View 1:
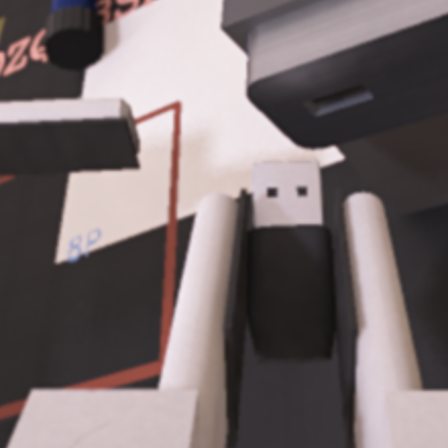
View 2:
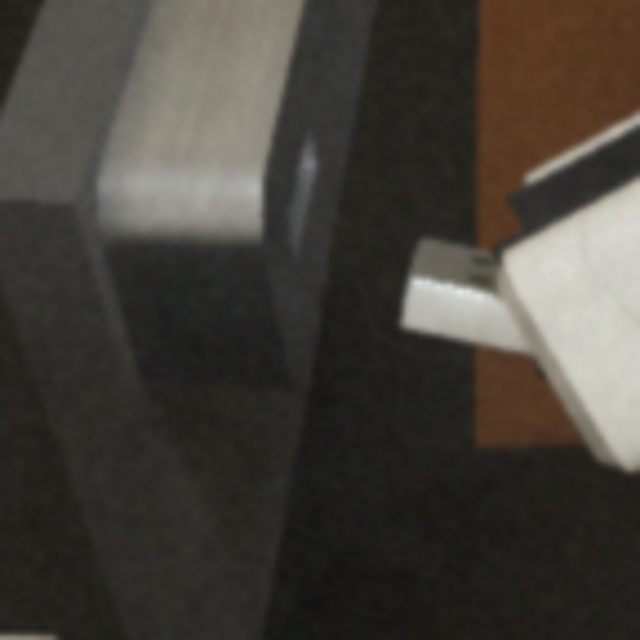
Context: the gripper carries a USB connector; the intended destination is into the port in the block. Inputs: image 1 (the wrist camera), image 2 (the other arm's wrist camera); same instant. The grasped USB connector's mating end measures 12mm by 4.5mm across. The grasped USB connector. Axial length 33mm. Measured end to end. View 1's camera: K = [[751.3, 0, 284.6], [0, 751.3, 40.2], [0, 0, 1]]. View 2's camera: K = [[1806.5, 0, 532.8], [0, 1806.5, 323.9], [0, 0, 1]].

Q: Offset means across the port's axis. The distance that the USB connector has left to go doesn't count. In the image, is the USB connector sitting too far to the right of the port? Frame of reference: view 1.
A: No
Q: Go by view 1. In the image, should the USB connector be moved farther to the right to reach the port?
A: Yes
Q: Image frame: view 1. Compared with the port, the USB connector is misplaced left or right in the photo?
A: Left
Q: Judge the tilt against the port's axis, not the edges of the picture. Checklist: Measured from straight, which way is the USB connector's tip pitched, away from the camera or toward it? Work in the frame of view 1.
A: The tip is pitched 12° toward the camera.
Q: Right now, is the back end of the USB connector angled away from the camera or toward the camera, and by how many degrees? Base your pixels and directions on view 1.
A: Away from the camera, 12 degrees
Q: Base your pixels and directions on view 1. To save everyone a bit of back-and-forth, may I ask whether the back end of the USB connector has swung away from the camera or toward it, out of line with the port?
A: Away
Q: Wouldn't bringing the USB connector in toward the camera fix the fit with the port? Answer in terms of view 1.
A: Yes
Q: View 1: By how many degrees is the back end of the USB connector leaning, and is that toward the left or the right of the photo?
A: 2°, toward the right.
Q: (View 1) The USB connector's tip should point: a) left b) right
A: b
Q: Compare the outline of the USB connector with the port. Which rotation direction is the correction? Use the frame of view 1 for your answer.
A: Counterclockwise
